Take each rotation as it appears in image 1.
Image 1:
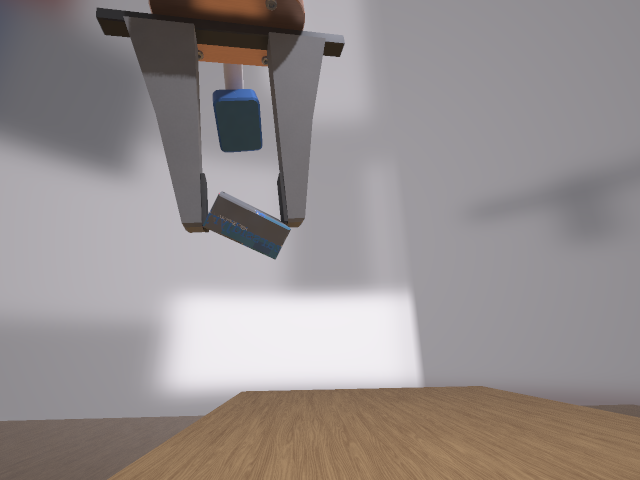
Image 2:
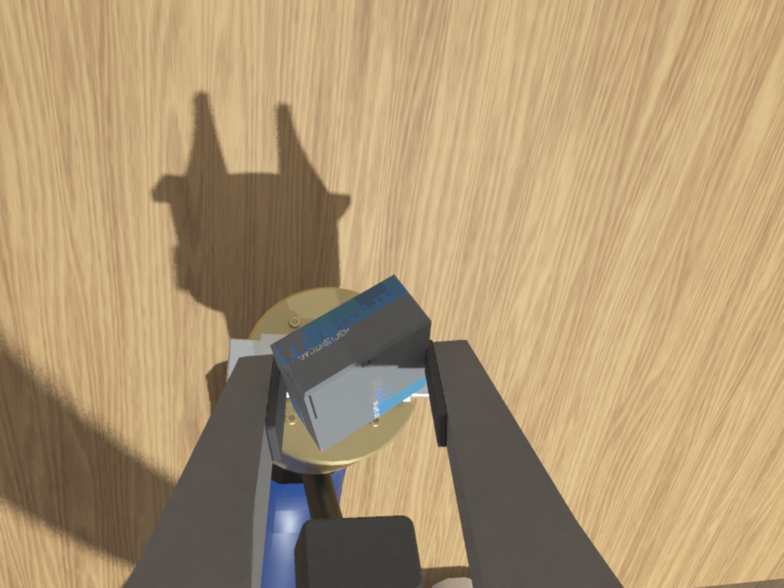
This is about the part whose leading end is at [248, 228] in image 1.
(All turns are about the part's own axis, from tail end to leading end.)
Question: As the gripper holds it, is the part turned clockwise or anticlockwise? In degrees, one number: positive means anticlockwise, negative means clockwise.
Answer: -29
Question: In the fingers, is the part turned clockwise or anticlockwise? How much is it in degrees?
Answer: clockwise, 29°
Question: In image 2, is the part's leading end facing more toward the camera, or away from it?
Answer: away
